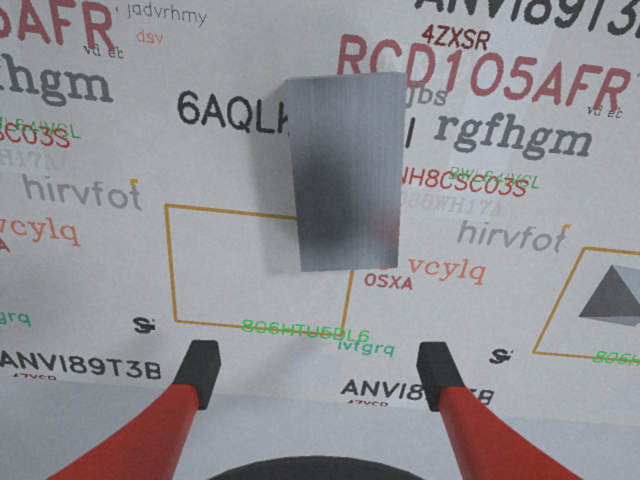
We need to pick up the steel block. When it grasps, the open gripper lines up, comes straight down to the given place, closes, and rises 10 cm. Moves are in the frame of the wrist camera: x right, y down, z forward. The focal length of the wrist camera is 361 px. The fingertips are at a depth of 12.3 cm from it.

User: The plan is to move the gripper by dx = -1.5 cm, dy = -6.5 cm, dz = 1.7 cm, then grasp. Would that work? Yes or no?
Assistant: No

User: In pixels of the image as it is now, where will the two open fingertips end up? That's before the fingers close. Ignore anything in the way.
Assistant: (193, 170) and (367, 171)

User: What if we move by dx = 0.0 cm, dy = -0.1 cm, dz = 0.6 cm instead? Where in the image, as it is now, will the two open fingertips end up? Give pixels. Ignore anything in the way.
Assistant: (225, 343) and (412, 344)

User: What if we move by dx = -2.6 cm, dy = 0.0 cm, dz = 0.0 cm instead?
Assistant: (143, 352) and (340, 354)

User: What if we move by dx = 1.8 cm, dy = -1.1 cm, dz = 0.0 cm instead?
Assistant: (273, 319) and (470, 320)

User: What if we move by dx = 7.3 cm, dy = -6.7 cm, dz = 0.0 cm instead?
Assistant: (434, 154) and (631, 155)

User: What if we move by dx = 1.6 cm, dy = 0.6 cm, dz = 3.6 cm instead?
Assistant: (278, 340) and (431, 341)
